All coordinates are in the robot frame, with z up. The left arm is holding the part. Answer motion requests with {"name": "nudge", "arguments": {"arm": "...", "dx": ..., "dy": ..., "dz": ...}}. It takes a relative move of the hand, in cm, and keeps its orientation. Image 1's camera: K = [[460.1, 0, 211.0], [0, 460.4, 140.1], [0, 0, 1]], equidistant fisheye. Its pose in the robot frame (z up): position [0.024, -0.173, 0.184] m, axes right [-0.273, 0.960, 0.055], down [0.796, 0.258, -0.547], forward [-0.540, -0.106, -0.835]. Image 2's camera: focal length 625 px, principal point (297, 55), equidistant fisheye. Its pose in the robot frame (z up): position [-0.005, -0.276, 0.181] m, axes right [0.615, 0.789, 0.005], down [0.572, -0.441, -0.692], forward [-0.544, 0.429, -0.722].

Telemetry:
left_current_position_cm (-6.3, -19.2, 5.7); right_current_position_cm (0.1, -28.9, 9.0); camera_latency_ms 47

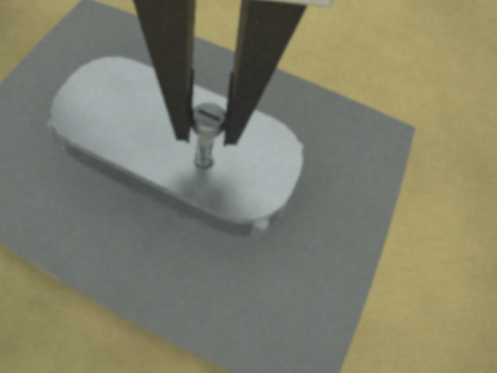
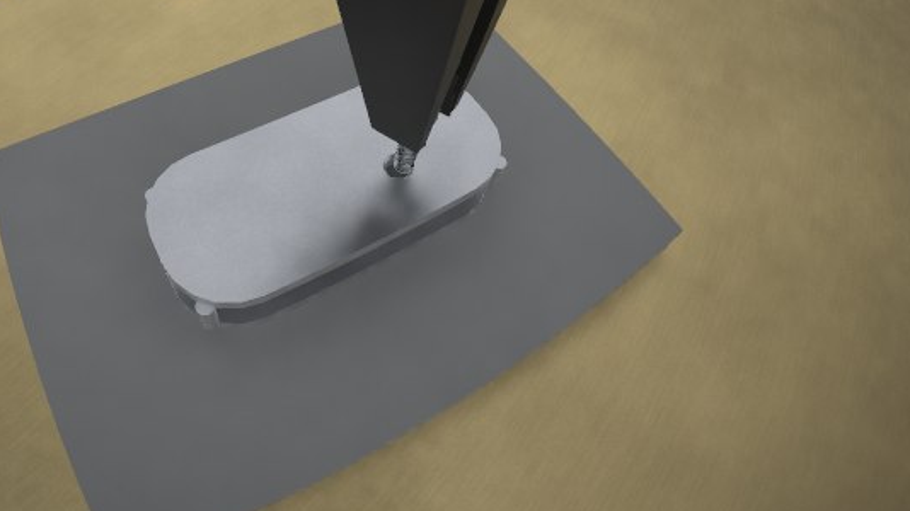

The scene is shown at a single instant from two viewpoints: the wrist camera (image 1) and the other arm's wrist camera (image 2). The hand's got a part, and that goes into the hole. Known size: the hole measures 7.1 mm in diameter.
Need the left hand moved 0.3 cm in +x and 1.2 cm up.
{"name": "nudge", "arguments": {"arm": "left", "dx": 0.3, "dy": 0.0, "dz": 1.2}}
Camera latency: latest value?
47 ms
